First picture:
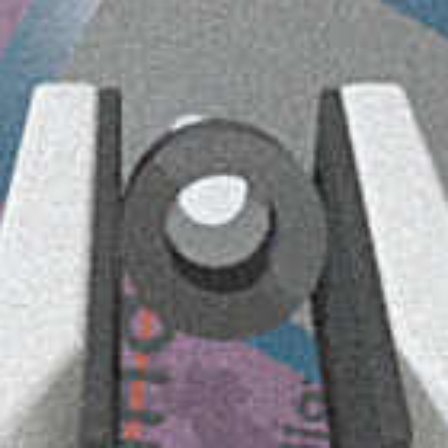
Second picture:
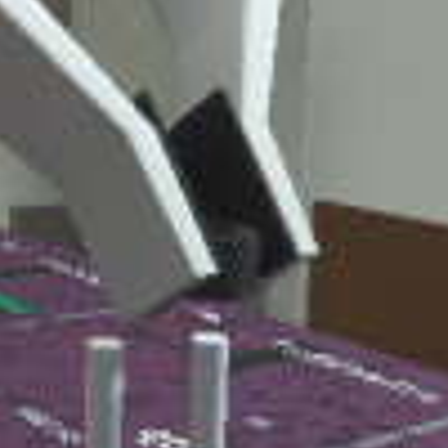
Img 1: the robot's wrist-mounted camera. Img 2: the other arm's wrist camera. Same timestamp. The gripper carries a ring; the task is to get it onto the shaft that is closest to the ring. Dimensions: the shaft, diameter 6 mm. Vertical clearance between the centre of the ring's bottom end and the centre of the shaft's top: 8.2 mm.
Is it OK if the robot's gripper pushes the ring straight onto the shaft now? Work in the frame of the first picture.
Yes. It's lined up and straight, so guide it straight on.
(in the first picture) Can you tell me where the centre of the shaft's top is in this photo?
(211, 190)
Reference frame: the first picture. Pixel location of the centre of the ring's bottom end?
(216, 213)
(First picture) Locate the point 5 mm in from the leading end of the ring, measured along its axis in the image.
(219, 223)
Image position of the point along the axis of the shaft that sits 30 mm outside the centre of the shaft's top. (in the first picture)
(234, 257)
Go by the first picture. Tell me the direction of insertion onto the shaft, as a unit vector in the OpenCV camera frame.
[0.00, 0.07, 1.00]
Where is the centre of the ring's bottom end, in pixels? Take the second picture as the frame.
(209, 289)
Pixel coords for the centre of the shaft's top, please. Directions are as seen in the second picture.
(210, 338)
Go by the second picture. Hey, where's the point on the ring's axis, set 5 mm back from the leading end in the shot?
(210, 260)
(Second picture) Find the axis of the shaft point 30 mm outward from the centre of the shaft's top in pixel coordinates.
(216, 158)
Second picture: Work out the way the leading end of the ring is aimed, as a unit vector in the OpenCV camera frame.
[-0.02, 0.97, 0.25]
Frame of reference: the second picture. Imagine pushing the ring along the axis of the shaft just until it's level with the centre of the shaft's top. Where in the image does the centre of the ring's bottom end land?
(207, 337)
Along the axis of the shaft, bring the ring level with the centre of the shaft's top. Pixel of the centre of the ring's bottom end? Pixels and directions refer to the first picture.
(211, 197)
